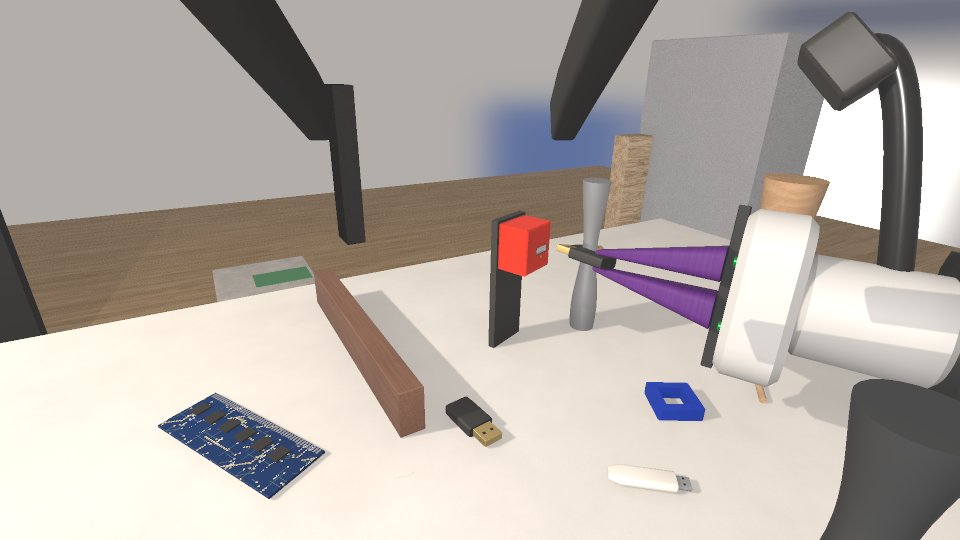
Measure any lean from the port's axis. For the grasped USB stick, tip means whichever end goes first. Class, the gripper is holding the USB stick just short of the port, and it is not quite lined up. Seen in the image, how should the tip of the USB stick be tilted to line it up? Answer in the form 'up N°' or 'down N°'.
down 4.0°

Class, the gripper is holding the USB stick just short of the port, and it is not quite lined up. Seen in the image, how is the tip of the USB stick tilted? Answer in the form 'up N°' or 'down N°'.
up 4.0°

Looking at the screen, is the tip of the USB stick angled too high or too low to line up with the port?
Too high

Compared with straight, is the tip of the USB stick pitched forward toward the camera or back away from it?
The tip is pitched back away from the camera.

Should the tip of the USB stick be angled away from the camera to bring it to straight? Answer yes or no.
no

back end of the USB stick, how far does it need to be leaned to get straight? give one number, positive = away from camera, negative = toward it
+9.7°

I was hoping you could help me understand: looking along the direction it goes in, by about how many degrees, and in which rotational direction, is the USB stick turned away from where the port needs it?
13.5° clockwise

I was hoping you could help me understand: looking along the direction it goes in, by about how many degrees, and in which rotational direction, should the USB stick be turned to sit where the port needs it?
13.5° counterclockwise

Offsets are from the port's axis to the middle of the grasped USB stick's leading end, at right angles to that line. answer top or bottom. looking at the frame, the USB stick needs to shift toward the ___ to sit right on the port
bottom

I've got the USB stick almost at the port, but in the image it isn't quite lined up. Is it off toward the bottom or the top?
top

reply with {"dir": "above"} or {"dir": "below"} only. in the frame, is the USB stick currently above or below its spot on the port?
{"dir": "above"}

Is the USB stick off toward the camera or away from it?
toward

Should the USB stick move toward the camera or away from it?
away
